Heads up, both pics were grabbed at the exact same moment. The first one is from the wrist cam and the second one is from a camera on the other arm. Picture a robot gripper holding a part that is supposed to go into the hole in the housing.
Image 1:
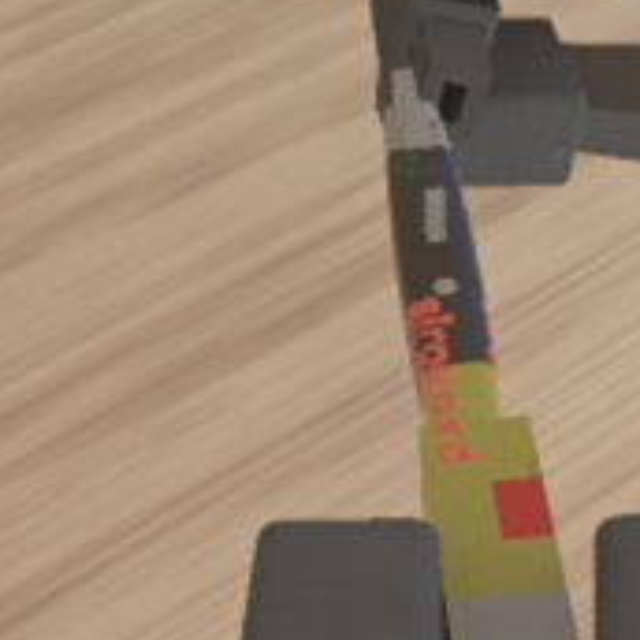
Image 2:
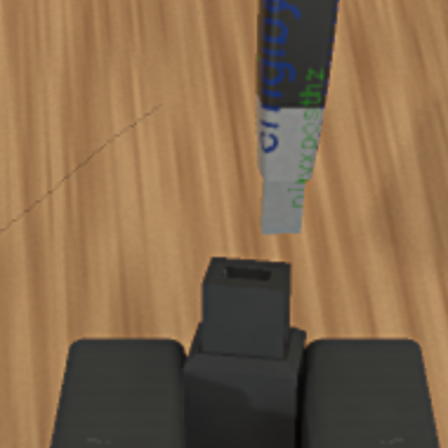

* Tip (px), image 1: (403,86)
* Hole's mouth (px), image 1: (451,103)
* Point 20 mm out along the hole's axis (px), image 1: (478,248)
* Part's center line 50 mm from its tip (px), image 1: (477,490)
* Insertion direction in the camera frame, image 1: [-0.13, -0.66, 0.74]
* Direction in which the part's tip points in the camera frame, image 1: [-0.14, -0.63, 0.77]
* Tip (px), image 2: (279,230)
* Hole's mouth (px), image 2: (247,273)
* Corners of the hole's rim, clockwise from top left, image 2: (226,265), (271,269), (268,280), (222,276)
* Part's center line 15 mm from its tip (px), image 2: (291,81)
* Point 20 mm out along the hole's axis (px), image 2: (251,67)
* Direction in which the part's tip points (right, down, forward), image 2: [-0.06, 0.91, 0.41]
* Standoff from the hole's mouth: 2.1 mm
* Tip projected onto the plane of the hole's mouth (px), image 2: (279,250)
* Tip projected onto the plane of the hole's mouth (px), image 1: (400,72)
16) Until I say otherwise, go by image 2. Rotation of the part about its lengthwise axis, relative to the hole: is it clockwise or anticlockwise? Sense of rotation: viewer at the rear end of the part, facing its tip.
Anticlockwise
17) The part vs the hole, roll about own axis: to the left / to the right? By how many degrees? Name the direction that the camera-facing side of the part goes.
Right, 17°
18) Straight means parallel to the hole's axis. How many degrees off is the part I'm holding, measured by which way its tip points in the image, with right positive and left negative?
-3°
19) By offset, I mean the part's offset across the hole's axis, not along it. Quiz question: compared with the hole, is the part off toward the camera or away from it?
Away from it
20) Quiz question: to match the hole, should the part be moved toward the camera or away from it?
Toward it
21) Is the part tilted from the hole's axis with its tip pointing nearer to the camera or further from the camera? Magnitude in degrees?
0°
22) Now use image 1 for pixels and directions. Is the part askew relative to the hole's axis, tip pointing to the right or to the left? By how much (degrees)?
Left, 1°
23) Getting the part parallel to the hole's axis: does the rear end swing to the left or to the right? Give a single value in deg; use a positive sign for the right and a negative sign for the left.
-1
